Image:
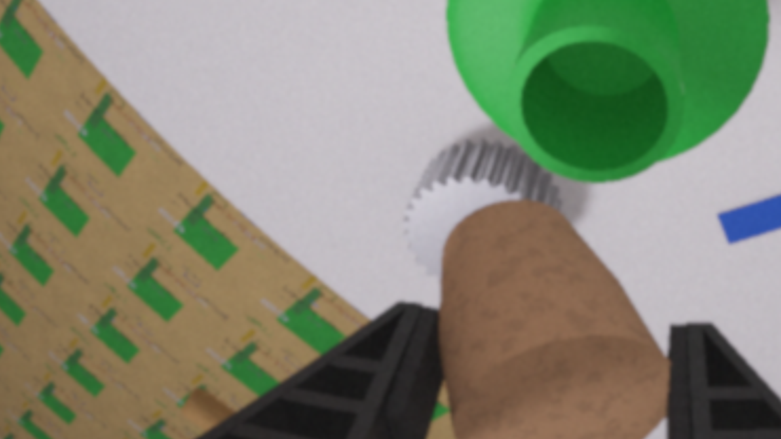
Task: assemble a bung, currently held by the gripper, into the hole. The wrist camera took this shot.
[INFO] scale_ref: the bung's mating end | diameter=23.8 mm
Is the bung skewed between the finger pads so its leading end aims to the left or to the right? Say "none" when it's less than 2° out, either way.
left
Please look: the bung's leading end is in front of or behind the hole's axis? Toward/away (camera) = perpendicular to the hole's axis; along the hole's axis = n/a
behind
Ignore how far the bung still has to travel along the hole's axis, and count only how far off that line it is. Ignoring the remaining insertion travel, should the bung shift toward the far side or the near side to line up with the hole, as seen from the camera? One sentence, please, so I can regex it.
It should shift toward the near side.
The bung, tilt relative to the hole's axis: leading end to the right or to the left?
left
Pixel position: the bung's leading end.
(509, 253)
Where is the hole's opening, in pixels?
(593, 108)
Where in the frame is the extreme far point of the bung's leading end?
(501, 302)
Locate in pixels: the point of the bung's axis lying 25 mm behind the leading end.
(558, 387)
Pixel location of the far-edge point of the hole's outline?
(580, 169)
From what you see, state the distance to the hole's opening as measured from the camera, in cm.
13.2 cm
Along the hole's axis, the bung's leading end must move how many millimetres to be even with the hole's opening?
29.6 mm
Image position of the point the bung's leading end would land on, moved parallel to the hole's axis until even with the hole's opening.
(537, 146)
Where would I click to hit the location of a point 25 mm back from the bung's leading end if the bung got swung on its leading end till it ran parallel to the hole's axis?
(476, 384)
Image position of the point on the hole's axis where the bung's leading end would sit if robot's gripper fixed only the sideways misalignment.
(578, 211)
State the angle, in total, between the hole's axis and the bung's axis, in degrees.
21°
